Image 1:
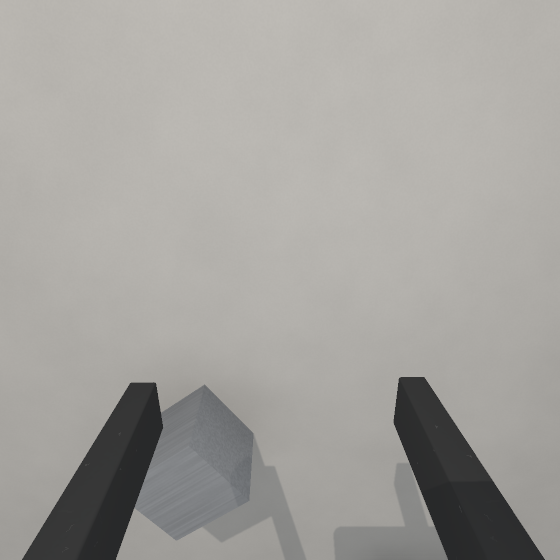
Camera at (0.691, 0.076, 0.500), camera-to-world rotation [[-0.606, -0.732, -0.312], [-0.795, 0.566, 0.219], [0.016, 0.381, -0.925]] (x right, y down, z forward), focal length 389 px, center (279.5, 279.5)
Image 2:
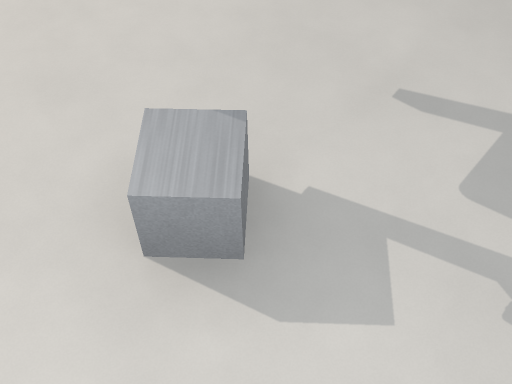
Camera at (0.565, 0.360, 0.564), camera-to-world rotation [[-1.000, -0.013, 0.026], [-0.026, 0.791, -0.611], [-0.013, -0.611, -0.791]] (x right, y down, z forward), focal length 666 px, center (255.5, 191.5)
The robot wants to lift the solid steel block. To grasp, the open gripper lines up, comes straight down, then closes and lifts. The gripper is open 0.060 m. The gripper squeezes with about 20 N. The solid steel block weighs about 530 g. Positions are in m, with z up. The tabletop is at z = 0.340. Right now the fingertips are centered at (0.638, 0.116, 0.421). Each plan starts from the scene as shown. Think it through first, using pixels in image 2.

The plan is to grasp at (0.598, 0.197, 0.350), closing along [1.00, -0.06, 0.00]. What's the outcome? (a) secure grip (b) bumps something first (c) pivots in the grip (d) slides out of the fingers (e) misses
Open fingertips: (118, 189) and (265, 198)
Their height above the table: 0.010 m
Way in: clear.
The fingers overlap it by 0.030 m from their tips.
Width at the pads: 0.040 m
Once gripped, the pads press on it head-on.
Weight: about 530 g
Center of mass: (194, 184), 0.003 m horizontally from the middle of where it's gripped
The pads can hold that.
Answer: a

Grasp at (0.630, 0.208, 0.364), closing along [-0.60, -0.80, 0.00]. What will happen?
Open fingertips: (39, 246) and (155, 146)
Their height above the table: 0.024 m
Way in: a finger hits the solid steel block at (163, 128).
Answer: A finger hits the solid steel block on the way in.
